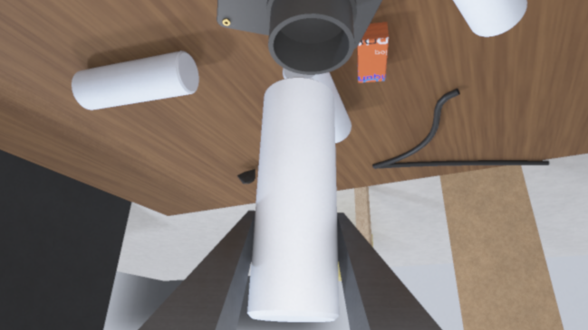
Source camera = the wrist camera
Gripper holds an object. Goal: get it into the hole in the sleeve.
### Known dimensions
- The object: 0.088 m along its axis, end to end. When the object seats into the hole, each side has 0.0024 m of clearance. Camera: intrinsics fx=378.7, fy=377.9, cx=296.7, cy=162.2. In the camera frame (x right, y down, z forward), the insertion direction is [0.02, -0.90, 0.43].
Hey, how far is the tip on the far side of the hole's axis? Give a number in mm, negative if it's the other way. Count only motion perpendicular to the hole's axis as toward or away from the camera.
1

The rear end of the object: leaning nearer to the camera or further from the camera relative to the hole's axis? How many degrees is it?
0.6° nearer

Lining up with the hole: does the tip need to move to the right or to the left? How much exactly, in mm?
5 mm right
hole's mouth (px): [311, 47]
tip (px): [299, 97]
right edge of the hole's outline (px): [349, 47]
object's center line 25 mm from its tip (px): [297, 148]
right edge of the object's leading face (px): [330, 98]
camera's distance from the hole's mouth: 18.1 cm
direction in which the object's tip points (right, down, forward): [0.02, -0.90, 0.44]
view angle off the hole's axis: 47.3°
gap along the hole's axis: 27 mm
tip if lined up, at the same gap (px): [310, 96]
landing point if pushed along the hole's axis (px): [300, 48]
